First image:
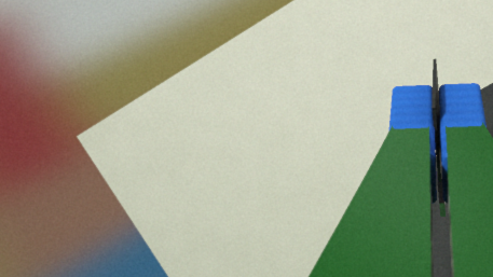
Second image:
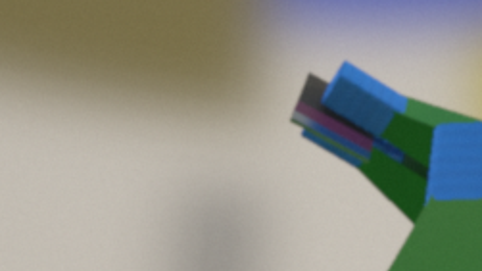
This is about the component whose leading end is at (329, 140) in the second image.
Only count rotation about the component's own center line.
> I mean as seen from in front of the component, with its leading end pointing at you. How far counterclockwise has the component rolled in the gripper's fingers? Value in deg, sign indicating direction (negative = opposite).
1.5
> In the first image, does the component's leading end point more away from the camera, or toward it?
Away
